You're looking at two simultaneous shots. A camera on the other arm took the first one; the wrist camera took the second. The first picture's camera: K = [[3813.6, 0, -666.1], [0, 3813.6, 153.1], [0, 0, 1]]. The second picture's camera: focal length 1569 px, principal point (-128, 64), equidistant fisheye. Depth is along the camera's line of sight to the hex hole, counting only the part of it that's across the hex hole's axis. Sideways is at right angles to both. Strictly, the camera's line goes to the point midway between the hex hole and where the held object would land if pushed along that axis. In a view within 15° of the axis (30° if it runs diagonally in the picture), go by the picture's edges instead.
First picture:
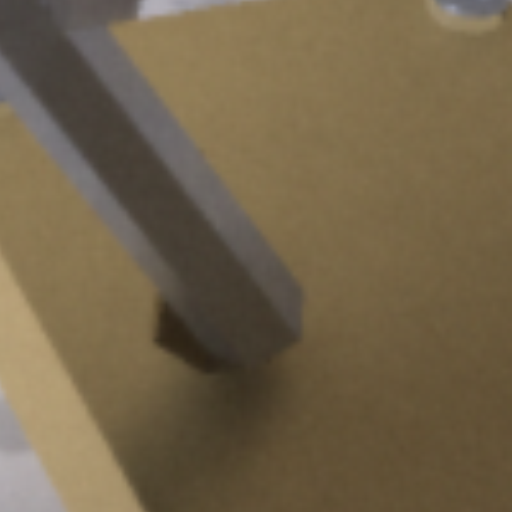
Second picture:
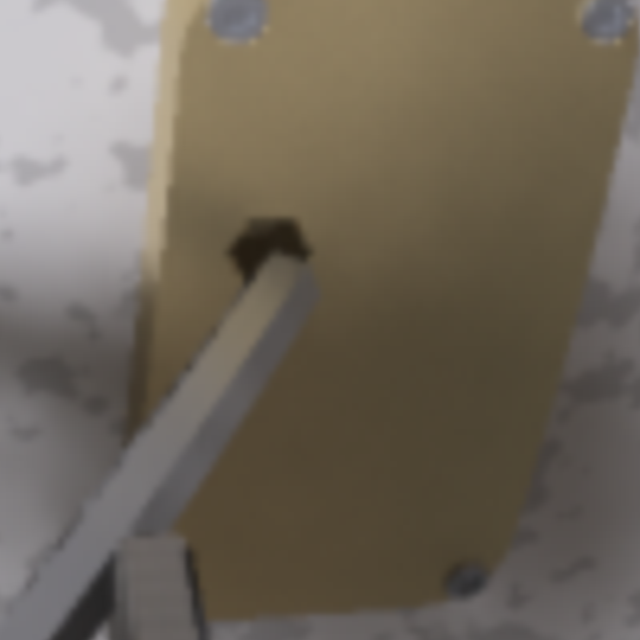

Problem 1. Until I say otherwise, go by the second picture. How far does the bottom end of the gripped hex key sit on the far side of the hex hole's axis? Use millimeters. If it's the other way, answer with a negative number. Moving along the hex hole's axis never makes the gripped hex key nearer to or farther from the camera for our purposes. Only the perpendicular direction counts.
3.1

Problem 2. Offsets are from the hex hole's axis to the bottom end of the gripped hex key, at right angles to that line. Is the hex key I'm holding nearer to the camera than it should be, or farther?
It's farther than it should be.

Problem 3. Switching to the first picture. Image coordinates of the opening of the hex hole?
(212, 327)

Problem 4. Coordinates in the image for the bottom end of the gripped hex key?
(257, 323)

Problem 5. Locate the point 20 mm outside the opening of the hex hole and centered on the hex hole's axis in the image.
(251, 120)

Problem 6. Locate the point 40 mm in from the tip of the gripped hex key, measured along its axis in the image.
(37, 40)

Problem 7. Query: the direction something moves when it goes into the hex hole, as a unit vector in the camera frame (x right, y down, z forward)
[0.02, 0.75, 0.66]

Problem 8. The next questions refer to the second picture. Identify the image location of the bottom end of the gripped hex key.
(288, 280)

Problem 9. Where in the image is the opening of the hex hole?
(268, 252)

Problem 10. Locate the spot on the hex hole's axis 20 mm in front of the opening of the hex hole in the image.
(308, 361)

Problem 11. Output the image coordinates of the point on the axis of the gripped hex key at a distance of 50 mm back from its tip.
(80, 582)

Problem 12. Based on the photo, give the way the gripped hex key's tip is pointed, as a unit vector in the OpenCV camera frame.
[0.55, -0.43, 0.72]

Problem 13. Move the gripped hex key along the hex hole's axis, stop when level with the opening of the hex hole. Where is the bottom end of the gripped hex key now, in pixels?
(284, 270)

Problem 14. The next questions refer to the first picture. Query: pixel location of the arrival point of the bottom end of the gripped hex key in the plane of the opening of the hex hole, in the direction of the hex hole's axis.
(253, 344)
